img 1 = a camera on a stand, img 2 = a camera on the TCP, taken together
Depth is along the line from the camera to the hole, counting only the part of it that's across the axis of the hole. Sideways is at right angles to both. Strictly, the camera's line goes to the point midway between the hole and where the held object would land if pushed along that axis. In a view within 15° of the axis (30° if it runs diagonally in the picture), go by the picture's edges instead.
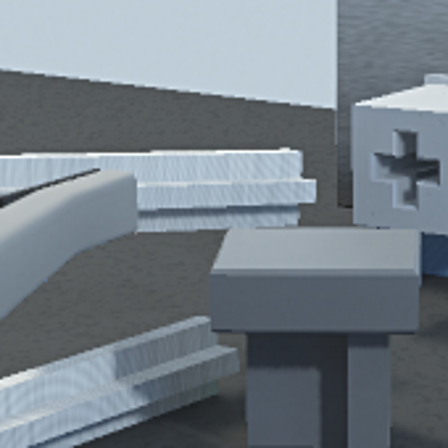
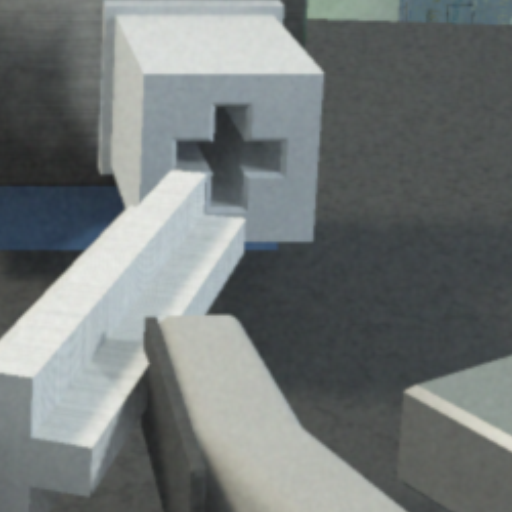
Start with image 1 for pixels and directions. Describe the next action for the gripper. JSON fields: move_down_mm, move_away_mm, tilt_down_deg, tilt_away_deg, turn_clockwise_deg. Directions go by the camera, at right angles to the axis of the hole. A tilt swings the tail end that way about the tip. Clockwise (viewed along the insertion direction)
{"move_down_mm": 4.0, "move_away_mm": -12.0, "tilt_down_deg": 12, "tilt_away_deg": -18, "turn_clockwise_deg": 0}

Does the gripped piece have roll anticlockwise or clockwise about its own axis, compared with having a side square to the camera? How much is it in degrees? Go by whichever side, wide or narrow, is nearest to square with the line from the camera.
8° clockwise
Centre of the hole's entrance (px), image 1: [404, 170]
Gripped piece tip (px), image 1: [293, 187]
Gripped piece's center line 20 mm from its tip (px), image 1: [226, 189]
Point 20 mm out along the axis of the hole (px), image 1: [363, 182]
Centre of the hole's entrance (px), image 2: [229, 158]
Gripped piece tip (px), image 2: [186, 228]
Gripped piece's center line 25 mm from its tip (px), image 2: [149, 274]
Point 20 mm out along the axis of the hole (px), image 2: [252, 199]
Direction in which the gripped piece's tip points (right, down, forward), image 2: [0.35, -0.14, 0.92]
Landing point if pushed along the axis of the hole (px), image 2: [156, 160]
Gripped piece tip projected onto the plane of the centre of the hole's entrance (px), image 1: [361, 166]

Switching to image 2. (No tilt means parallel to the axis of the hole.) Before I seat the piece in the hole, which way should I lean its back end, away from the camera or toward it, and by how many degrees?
Away from the camera, by 15 degrees.
